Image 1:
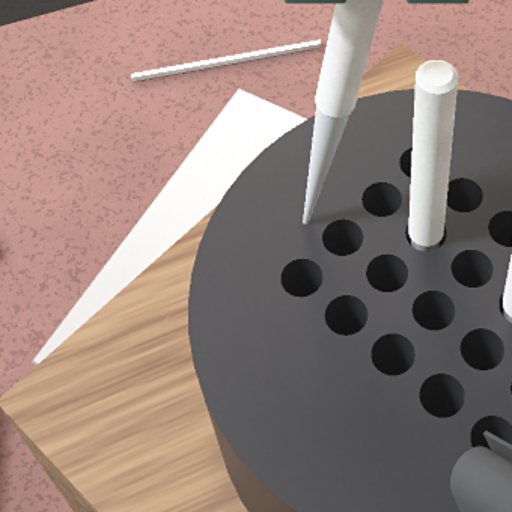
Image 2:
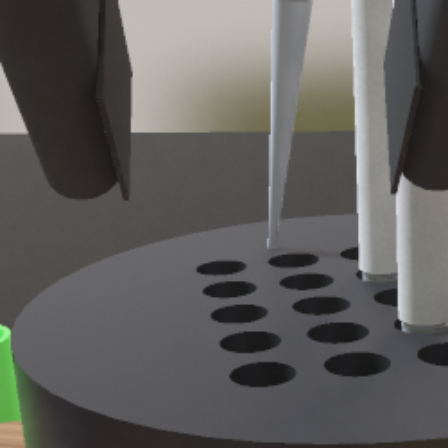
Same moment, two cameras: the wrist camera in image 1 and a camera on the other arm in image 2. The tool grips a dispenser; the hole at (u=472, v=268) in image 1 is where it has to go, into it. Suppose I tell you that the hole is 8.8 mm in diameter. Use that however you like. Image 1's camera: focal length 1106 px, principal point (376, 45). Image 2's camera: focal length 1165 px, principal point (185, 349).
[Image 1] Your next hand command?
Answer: Tilt the dispenser's rear end 10° to the left, pivoting on its tip. Shift the dispenser 35 mm to the right and 10 mm nearer to the camera. Then slide it straight in.
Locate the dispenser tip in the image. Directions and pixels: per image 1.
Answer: (306, 221)
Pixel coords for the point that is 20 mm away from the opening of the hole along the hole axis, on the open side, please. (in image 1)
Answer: (479, 219)
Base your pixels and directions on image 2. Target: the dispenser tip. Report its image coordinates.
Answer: (271, 247)
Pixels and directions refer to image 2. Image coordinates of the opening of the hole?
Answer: (402, 296)
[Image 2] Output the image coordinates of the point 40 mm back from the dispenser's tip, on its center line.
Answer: (291, 19)
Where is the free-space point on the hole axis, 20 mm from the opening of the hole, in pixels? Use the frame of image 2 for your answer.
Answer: (400, 167)
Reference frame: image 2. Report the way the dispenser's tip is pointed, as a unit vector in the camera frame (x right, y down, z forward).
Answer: [-0.04, 0.89, 0.46]
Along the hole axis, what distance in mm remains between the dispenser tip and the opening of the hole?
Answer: 0 mm
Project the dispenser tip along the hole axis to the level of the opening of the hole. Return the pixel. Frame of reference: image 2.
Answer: (271, 249)
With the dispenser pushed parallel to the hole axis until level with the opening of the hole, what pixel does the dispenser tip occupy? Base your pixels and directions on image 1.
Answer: (306, 222)
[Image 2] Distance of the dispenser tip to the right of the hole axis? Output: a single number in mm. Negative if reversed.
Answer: -21
